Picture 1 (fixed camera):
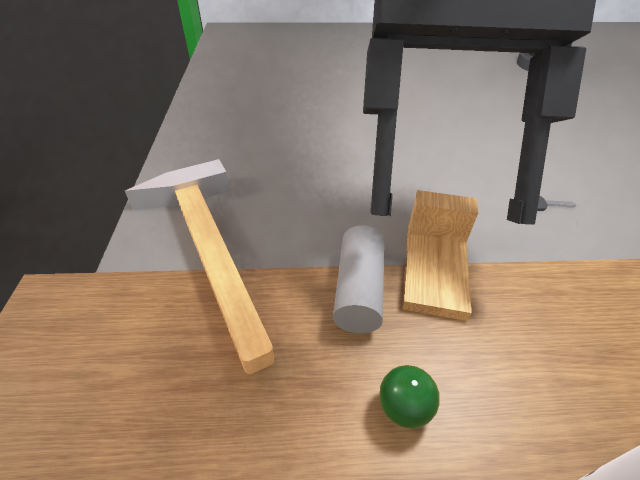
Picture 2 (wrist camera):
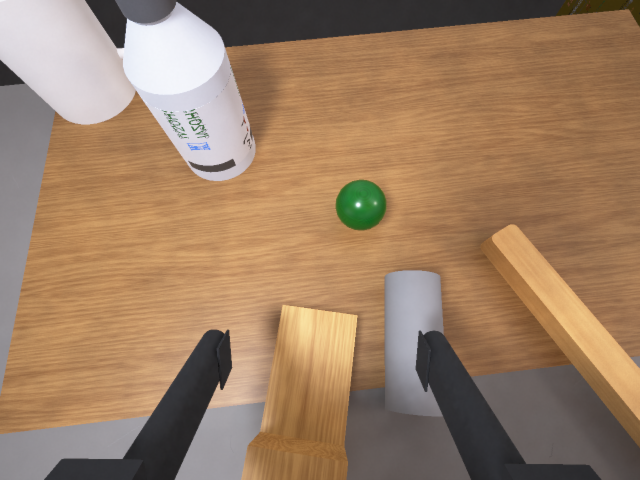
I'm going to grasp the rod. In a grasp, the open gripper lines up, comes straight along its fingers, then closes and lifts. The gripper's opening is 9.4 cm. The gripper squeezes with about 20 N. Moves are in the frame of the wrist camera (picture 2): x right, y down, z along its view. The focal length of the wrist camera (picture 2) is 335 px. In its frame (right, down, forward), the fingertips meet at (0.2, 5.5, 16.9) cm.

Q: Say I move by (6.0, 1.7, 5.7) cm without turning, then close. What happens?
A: It's held firmly, and lifts cleanly.

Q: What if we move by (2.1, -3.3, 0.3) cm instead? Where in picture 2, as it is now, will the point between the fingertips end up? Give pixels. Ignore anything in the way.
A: (363, 283)

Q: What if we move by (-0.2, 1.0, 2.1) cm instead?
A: (320, 355)

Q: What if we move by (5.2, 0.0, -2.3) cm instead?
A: (443, 366)

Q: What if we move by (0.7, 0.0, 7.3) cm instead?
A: (332, 316)

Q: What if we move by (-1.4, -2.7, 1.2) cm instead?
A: (297, 292)

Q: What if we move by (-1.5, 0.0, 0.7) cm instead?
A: (294, 344)
